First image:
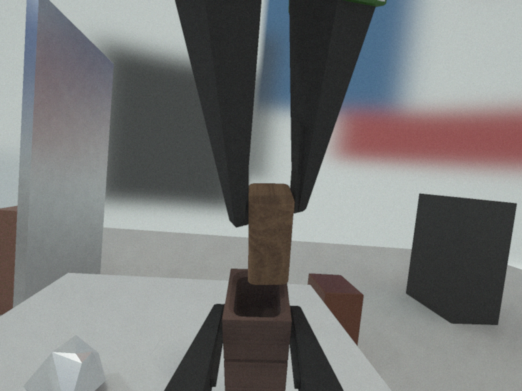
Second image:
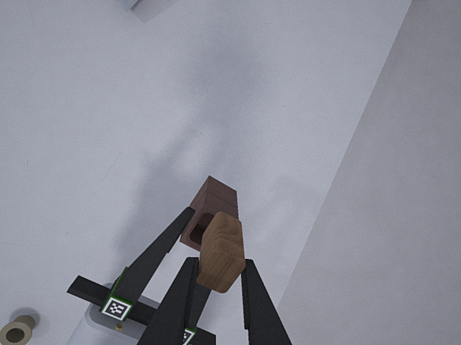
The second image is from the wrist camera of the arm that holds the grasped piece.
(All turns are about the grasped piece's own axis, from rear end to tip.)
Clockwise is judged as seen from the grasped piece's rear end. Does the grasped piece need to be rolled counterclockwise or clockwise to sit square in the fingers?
Counterclockwise
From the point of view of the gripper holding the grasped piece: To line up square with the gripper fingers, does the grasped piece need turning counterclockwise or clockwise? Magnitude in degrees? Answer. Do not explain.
Counterclockwise, 27°
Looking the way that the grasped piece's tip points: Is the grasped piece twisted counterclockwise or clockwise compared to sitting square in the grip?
Clockwise
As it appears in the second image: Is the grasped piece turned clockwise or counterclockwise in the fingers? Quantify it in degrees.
Clockwise, 27°
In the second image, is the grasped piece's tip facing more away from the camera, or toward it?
Away
